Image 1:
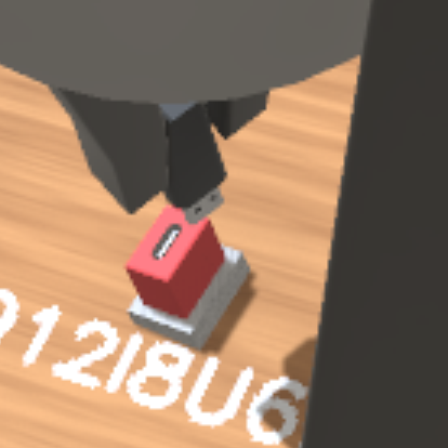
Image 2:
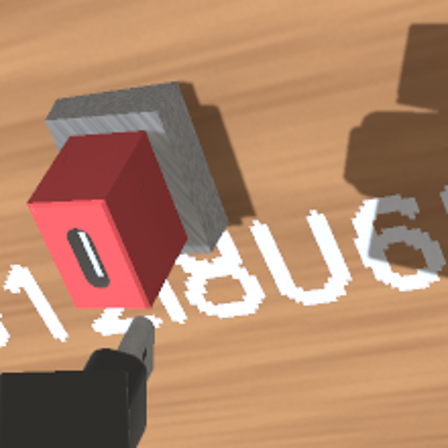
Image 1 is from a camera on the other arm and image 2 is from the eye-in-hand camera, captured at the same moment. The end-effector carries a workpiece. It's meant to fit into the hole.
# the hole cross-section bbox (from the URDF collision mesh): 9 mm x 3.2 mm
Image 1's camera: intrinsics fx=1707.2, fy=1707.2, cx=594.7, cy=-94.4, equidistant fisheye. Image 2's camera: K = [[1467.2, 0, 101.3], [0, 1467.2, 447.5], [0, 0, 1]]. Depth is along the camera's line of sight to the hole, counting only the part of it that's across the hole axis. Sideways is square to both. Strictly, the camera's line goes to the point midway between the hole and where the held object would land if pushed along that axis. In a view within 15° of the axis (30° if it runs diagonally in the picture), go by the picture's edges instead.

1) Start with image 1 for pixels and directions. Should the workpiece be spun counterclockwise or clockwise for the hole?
Counterclockwise
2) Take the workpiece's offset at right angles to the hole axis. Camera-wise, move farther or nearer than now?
Farther
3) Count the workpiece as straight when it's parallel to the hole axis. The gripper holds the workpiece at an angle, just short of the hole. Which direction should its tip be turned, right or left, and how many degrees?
Right, 2 degrees
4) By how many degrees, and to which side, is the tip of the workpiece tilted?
2° to the left
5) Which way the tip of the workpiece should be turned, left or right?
It should be turned to the right.
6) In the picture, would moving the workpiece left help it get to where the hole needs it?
Yes
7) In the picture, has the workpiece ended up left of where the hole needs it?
No
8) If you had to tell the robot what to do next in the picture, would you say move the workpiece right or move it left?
I'd say move it left.
